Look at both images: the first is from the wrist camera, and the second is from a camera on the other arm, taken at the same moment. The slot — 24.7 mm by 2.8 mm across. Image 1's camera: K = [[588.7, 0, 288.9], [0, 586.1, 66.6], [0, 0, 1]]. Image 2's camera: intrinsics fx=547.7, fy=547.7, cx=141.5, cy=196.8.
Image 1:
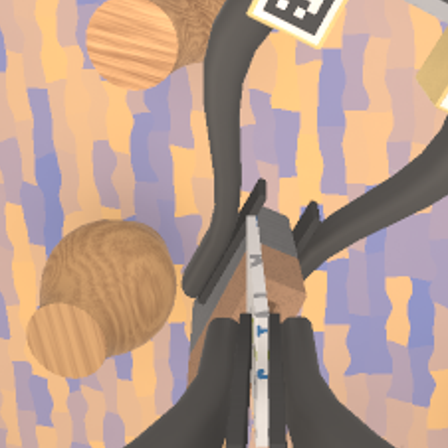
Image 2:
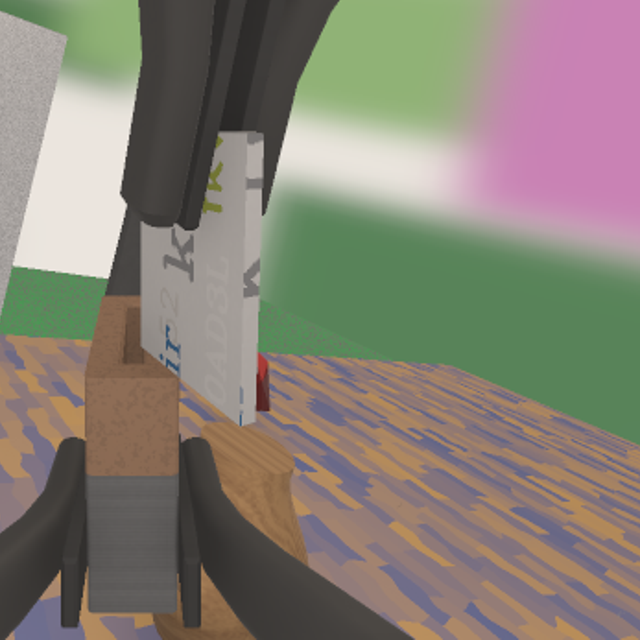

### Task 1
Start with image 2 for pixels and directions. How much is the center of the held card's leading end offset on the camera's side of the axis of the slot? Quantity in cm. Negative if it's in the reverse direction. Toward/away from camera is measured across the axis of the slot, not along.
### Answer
+1.79
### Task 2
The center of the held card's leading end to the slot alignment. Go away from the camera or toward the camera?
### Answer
away
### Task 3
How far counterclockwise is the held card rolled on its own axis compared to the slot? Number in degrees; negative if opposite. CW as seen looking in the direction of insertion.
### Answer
+27
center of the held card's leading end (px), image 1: (251, 268)
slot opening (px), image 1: (245, 350)
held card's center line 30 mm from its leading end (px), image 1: (261, 374)
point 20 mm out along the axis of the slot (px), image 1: (250, 426)
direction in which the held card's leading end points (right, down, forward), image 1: [-0.11, -0.23, 0.97]
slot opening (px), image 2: (133, 329)
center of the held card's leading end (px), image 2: (190, 380)
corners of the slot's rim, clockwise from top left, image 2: (127, 304), (142, 304), (142, 362), (122, 362)
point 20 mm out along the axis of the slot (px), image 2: (133, 207)
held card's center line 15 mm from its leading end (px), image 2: (191, 267)
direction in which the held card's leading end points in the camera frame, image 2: [0.00, 0.99, 0.13]
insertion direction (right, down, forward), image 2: [0.00, 0.99, 0.13]
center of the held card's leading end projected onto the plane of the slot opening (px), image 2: (190, 381)
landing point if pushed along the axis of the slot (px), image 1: (251, 268)
